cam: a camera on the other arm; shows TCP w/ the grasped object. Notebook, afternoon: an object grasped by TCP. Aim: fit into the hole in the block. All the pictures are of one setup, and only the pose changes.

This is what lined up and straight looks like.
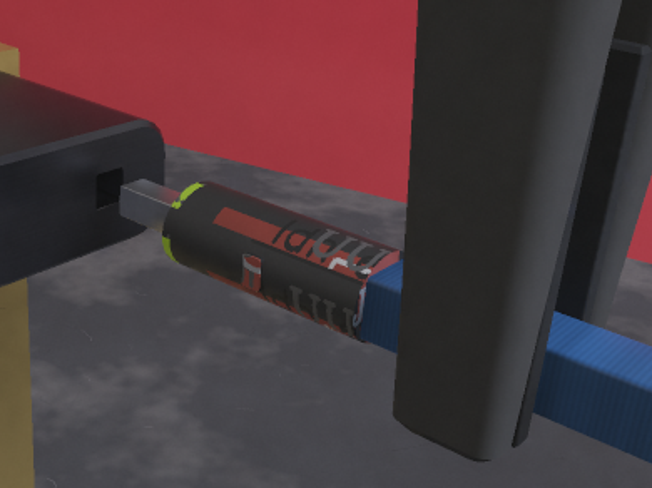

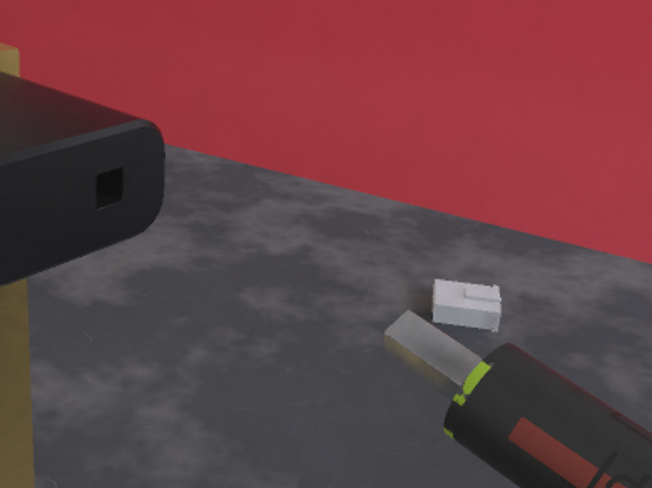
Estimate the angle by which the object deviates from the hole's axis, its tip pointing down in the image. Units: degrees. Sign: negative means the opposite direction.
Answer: -11.0
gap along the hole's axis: 44.3 mm

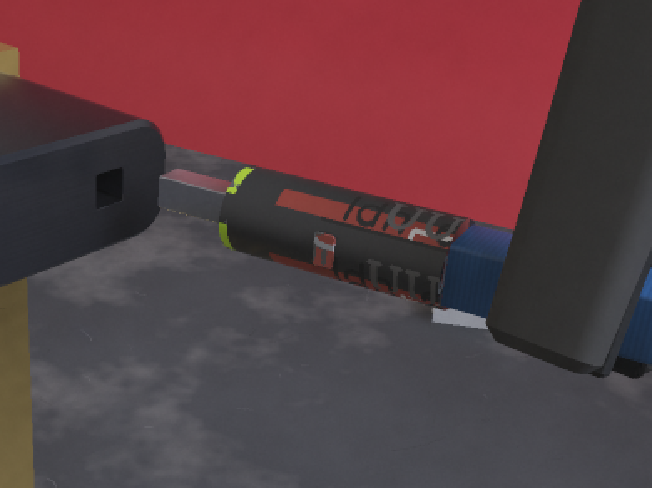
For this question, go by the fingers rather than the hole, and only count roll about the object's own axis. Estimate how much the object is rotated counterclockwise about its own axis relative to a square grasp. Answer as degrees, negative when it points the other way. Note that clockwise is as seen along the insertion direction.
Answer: +23.1
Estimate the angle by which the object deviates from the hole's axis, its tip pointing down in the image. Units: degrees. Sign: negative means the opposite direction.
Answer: +5.2
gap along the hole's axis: 7.9 mm

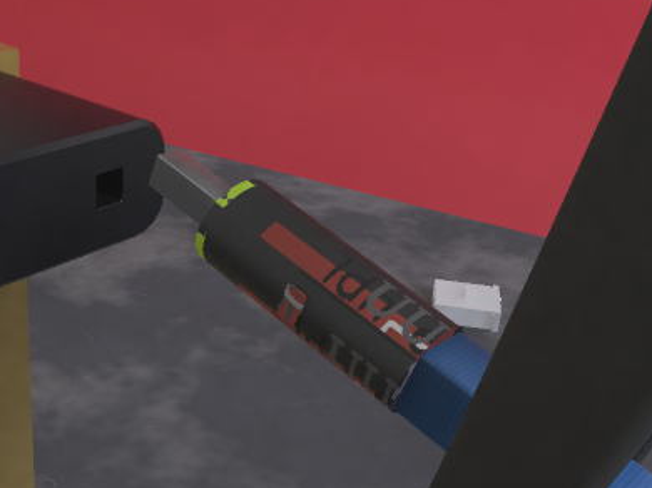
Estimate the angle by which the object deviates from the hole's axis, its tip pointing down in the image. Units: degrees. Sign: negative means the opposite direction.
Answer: -14.8
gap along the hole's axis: 14.7 mm

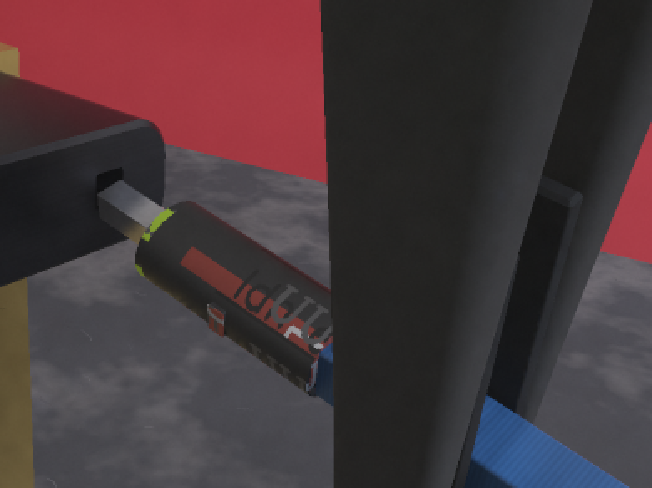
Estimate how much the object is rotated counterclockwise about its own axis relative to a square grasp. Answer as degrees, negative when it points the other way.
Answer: +1.9
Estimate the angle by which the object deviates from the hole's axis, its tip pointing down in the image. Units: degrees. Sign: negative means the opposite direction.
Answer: -9.8
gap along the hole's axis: 0.6 mm

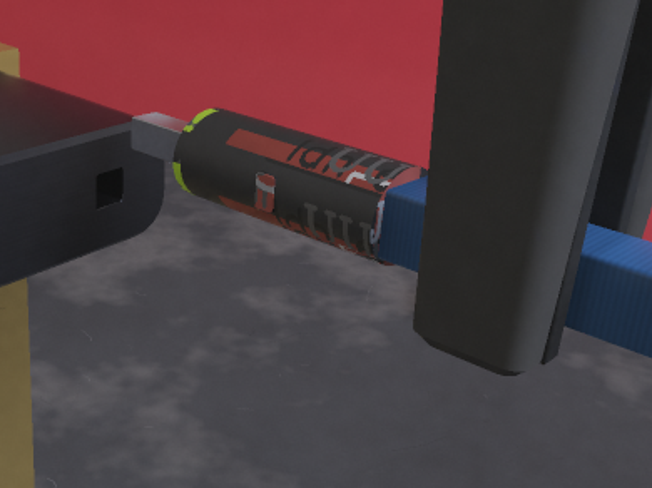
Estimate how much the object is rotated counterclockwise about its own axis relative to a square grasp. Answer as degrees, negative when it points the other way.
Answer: 0.0
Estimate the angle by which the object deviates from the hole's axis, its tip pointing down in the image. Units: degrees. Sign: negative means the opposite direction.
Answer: +0.3
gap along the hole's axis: 5.7 mm

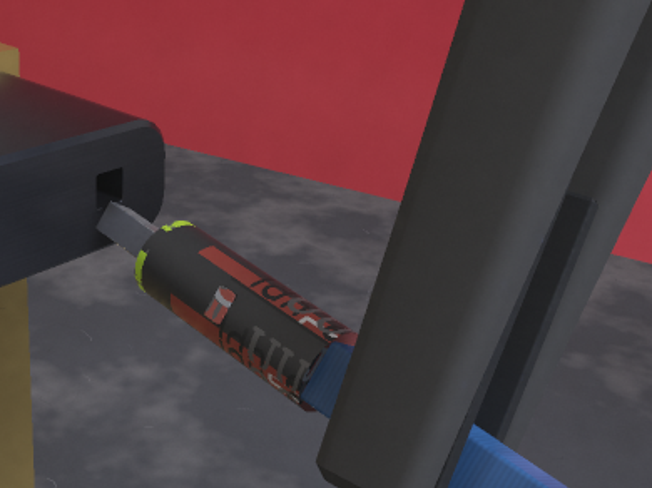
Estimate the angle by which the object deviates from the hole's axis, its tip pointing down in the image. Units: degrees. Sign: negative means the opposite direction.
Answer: -9.7
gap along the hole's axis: 0.5 mm

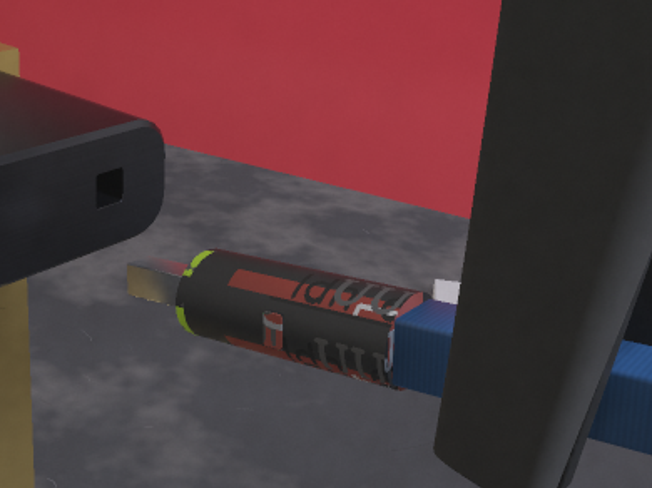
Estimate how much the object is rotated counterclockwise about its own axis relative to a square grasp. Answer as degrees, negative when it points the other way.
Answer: -7.6
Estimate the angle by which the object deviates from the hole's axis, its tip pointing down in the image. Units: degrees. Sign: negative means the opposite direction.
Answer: +8.3
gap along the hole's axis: 9.3 mm
